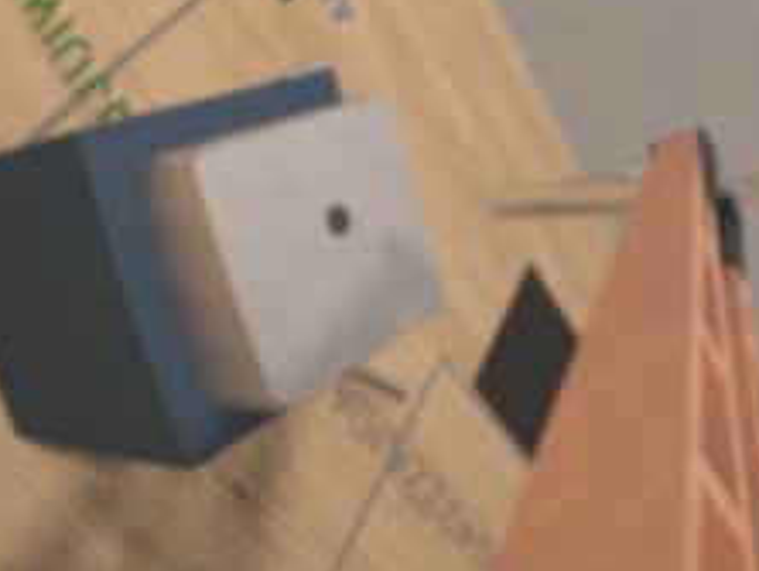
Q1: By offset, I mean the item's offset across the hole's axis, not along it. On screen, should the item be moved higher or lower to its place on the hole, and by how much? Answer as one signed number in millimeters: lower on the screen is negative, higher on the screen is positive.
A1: +1.4 mm
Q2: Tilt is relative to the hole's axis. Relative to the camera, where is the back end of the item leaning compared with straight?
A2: Toward the camera
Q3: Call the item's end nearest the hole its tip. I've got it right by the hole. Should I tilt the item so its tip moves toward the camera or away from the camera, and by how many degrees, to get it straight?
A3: Tip toward the camera, 11°
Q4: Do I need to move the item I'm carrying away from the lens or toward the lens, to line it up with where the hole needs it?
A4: I need to move it away from the lens.
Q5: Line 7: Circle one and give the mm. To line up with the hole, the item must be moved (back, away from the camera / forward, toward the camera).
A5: Back, away from the camera, 2.4 mm
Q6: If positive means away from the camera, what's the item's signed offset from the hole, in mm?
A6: -2.4 mm
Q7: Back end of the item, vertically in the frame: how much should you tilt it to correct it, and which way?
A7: 5°, up
